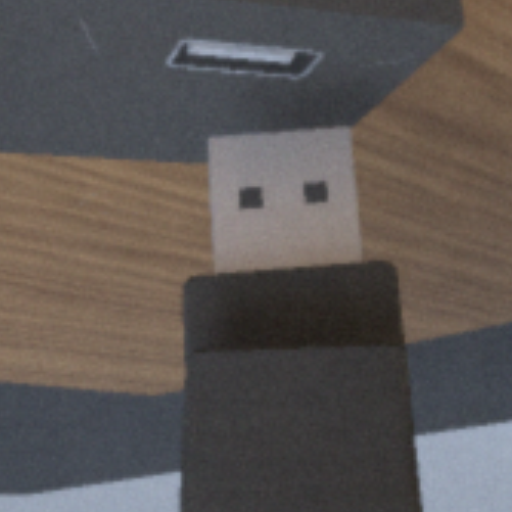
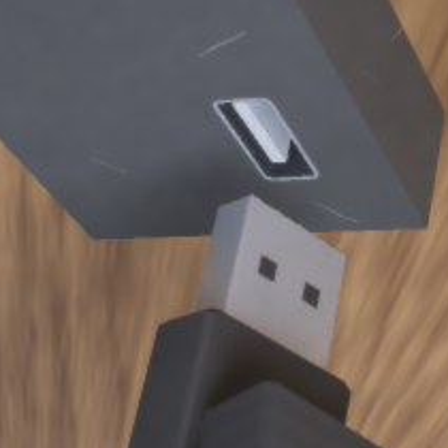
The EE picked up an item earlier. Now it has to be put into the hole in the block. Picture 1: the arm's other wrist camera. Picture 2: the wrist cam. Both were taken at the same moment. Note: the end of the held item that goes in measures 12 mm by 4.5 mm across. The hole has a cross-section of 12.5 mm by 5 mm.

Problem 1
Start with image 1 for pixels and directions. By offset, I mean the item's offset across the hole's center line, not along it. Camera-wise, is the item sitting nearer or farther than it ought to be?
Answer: nearer
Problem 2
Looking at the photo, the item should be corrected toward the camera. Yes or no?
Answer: No
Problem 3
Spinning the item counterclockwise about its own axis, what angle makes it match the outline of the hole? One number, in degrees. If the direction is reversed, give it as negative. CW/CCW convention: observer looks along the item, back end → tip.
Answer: -24
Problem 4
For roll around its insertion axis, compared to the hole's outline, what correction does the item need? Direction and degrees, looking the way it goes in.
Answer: Clockwise 24°
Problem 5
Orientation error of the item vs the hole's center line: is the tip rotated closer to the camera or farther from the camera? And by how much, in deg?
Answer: 0°
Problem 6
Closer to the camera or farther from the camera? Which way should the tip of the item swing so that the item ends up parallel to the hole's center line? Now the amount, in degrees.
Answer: 0°
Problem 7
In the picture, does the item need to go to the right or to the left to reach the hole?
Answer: It needs to go to the left.
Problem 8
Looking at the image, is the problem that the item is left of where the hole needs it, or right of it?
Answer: It's right of it.
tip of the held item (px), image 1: (280, 139)
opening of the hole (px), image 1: (245, 58)
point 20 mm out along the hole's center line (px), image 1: (258, 279)
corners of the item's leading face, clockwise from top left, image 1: (206, 135), (350, 123), (350, 142), (212, 154)
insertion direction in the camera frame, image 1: [-0.07, -0.93, 0.35]
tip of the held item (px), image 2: (283, 230)
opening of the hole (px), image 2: (267, 140)
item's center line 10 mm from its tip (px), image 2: (262, 332)
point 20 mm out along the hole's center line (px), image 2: (222, 339)
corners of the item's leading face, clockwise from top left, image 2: (217, 205), (252, 192), (348, 254), (312, 265)
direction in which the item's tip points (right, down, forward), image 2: [0.17, -0.85, 0.50]
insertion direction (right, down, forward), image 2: [0.17, -0.85, 0.50]
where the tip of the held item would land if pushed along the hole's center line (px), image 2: (300, 149)
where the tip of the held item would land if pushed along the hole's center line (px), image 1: (273, 48)
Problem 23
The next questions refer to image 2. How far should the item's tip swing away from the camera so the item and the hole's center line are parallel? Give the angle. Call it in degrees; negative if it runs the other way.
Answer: 0
